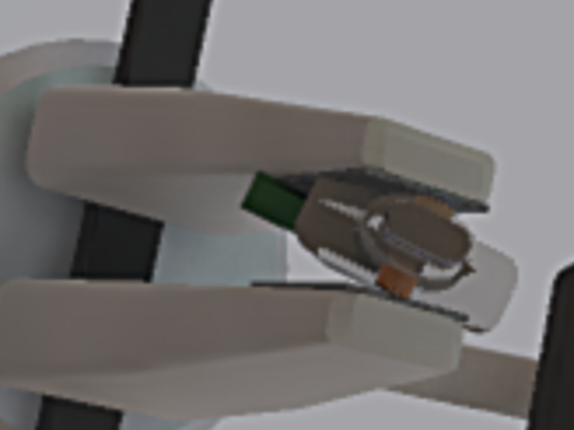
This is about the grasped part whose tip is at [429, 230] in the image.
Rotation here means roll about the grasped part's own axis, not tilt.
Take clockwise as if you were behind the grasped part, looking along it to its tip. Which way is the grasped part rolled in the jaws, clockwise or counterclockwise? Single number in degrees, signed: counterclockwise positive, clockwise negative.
15

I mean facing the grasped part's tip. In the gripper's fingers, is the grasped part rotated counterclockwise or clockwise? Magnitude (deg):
clockwise, 15 deg

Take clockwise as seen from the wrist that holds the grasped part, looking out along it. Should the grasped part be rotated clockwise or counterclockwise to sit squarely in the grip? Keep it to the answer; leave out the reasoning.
clockwise

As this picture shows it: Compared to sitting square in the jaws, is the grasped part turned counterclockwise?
no
